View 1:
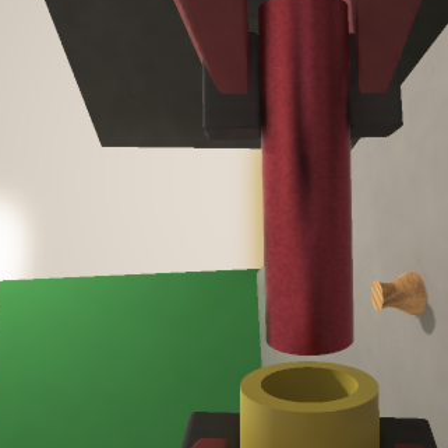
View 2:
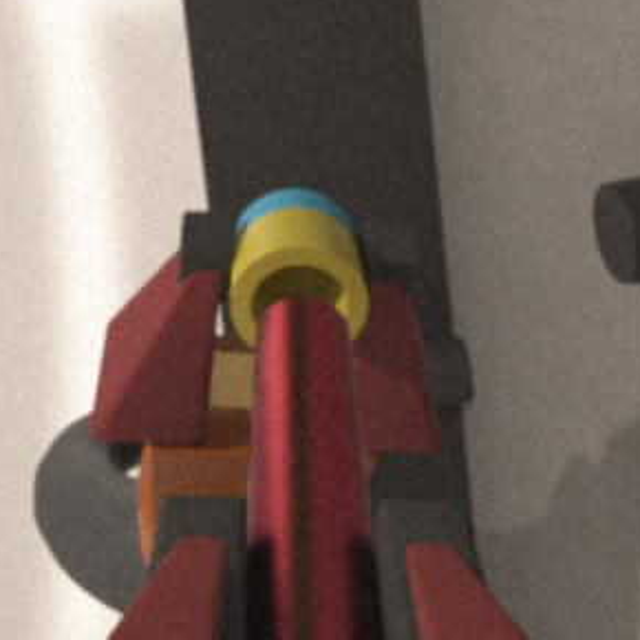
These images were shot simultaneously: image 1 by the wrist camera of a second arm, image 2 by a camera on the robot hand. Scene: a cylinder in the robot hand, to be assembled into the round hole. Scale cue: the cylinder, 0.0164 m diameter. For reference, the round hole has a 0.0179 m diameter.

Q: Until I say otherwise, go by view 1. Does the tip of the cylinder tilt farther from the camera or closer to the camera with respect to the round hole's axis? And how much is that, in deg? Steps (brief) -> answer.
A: Tip at (309, 337)
50 mm back along its center line: (304, 66)
If it were straight, that would be at (308, 73)
The difference has a component of 8.8 px closer to the camera
At about 1.66 px/mm, that's 8.8 / 1.66 = 5.3 mm
Its rear end leans asin(5.3 / 50) = 6° that way, so its tip points farther from the camera
Answer: Farther, 6 degrees
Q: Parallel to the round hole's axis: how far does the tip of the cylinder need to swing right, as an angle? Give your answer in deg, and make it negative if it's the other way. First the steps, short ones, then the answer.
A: Tip at (309, 337)
50 mm back along its center line: (304, 66)
If it were straight, that would be at (308, 73)
The difference has a component of 3.9 px left
At about 5.31 px/mm, that's 3.9 / 5.31 = 0.7 mm
Its rear end leans asin(0.7 / 50) = 1° that way, so its tip points right
Answer: -1
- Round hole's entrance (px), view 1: (309, 383)
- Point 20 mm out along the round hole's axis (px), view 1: (308, 273)
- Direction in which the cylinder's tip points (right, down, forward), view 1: [0.02, 1.00, 0.03]
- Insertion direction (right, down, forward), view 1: [0.00, 1.00, -0.07]
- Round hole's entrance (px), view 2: (299, 306)
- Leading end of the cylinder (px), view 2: (302, 334)
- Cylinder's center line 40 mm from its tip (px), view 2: (310, 565)
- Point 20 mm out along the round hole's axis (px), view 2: (305, 382)
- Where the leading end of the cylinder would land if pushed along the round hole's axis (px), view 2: (300, 305)
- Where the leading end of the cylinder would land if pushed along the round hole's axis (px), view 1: (310, 382)
